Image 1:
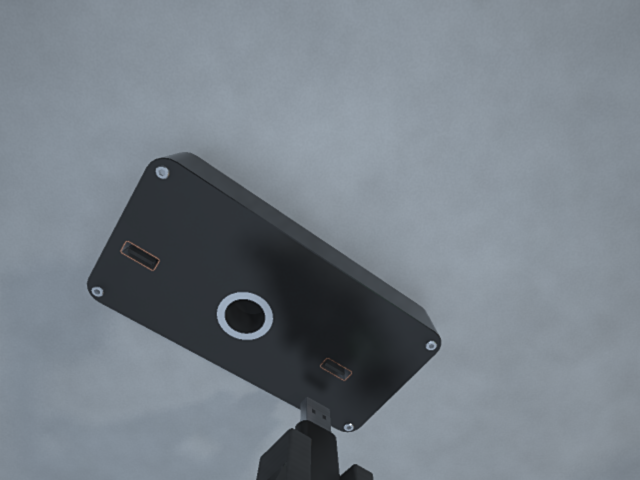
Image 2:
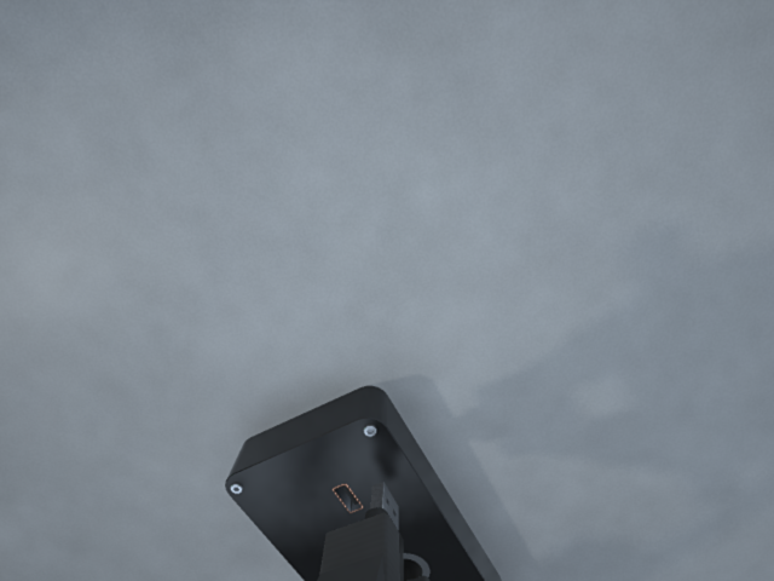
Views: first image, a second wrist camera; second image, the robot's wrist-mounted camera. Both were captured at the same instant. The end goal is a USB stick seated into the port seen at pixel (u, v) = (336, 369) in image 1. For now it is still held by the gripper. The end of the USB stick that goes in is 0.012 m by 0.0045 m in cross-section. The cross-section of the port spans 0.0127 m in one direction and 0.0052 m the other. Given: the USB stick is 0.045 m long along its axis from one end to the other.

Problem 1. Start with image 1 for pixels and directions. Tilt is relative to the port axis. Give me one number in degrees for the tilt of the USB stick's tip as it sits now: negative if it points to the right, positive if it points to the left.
+2°
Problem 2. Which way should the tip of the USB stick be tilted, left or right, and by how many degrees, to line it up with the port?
Right, 2 degrees
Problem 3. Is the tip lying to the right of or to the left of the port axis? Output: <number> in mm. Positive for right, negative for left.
-9
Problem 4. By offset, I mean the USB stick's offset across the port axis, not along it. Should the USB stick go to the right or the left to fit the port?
It should go to the right.
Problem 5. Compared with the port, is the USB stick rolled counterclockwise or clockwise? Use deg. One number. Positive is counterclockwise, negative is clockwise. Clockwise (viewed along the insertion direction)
-3
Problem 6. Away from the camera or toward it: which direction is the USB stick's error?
Away from the camera.
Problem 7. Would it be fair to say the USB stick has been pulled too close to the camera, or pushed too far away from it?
pushed
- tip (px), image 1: (315, 405)
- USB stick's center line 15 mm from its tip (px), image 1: (316, 439)
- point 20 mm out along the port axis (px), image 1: (338, 409)
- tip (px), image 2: (385, 495)
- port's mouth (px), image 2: (347, 498)
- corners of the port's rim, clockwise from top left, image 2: (332, 489), (345, 483), (362, 507), (350, 512)
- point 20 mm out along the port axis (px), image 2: (342, 551)
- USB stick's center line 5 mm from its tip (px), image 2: (385, 508)
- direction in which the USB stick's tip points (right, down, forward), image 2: [0.03, -0.32, 0.95]
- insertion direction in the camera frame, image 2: [0.00, -0.35, 0.94]
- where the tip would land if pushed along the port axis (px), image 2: (385, 481)
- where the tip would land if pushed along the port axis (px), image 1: (315, 394)
